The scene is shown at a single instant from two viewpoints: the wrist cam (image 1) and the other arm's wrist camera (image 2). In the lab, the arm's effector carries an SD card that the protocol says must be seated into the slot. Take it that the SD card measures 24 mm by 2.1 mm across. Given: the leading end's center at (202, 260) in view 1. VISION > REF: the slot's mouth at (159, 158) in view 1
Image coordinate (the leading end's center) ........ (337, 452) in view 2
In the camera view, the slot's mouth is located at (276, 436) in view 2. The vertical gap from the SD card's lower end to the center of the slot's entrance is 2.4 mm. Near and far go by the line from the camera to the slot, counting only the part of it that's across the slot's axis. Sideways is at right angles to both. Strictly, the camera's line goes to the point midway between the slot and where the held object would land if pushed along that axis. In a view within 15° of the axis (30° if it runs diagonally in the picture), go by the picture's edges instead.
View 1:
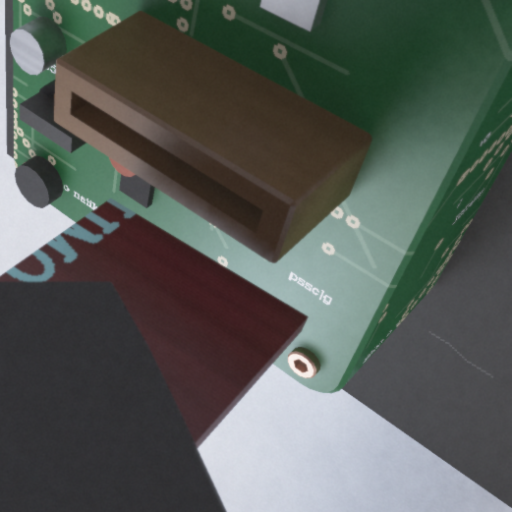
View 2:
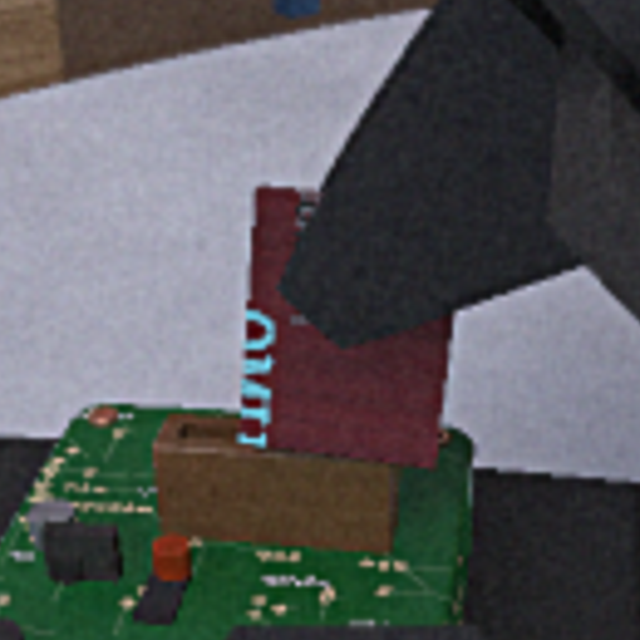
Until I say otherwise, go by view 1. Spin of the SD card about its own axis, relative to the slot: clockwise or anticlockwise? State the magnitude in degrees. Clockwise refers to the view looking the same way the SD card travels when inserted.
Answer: 0°
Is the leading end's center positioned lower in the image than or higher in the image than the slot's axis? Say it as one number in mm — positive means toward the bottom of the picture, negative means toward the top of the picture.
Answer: 11.0
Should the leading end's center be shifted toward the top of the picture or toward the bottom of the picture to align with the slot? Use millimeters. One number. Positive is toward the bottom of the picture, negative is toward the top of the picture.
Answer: -11.0
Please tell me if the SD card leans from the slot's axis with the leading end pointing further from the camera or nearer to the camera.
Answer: Further
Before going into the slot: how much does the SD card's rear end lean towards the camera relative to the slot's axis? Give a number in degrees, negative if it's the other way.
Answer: 9
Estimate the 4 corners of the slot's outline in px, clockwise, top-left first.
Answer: (71, 91), (263, 210), (256, 233), (70, 114)
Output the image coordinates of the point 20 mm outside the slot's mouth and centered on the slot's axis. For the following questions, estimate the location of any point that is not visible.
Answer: (19, 260)
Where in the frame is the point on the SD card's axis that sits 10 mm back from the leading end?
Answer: (147, 308)
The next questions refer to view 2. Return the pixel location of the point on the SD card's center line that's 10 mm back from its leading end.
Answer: (344, 376)
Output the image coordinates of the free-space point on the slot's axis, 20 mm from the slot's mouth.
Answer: (270, 294)
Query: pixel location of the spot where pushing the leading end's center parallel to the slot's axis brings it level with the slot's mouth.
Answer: (337, 469)
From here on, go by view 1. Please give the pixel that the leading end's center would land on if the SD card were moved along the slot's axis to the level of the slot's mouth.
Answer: (216, 248)
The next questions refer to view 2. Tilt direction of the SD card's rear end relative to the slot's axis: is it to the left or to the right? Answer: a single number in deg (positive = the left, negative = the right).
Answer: -6
